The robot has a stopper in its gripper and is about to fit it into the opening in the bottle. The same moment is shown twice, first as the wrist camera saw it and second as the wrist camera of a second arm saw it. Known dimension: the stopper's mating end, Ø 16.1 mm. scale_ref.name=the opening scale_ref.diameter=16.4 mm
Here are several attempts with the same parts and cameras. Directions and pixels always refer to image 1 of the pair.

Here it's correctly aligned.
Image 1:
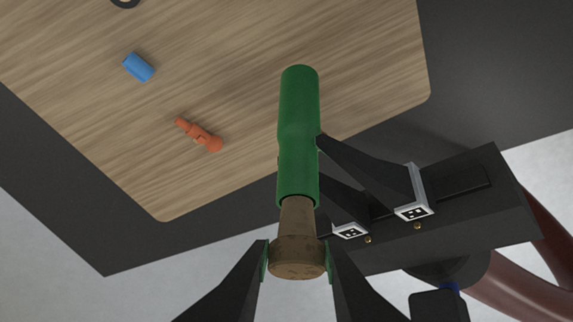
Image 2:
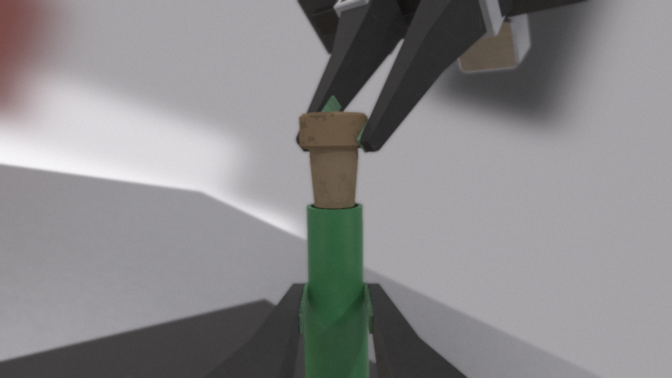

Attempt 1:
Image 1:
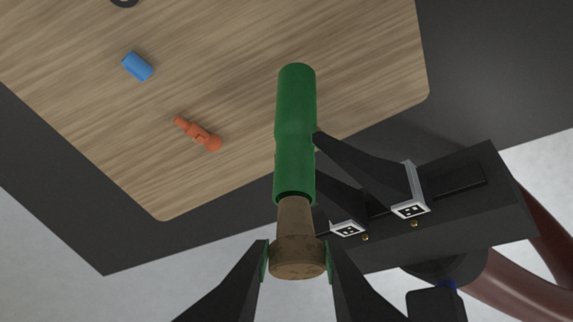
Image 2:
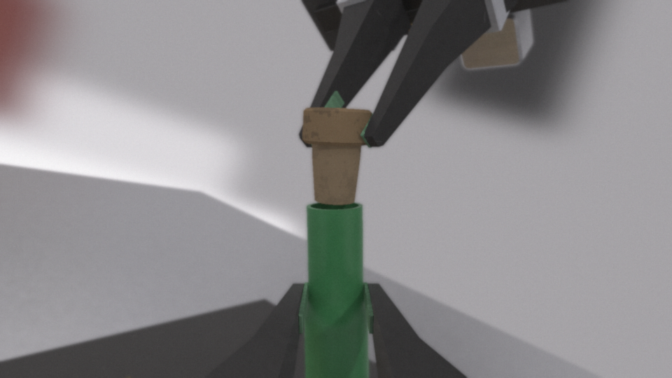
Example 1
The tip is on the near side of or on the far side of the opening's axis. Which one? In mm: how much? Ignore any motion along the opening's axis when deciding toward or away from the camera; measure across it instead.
0.0 mm
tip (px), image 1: (293,203)
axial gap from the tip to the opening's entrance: 1.7 mm

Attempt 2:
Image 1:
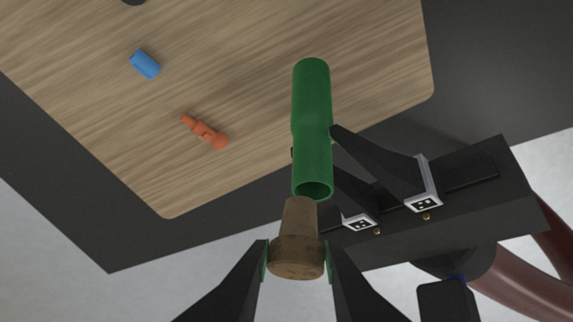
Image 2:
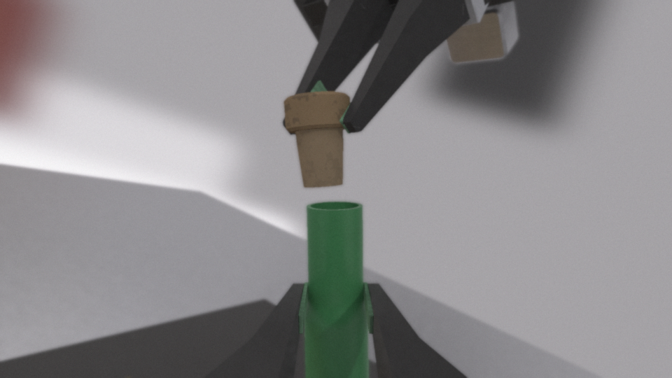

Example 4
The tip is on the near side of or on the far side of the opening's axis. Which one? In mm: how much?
near side, 0.3 mm
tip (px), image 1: (301,203)
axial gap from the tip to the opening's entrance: 6.3 mm

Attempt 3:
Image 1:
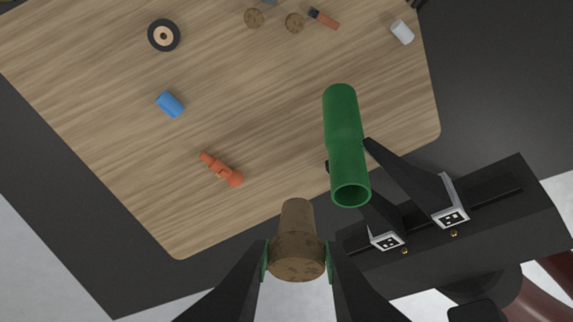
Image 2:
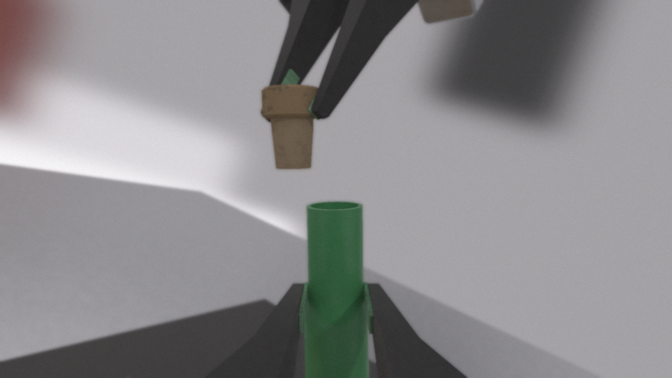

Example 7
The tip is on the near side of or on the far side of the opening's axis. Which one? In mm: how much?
near side, 7.9 mm
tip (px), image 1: (297,207)
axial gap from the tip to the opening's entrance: 11.4 mm
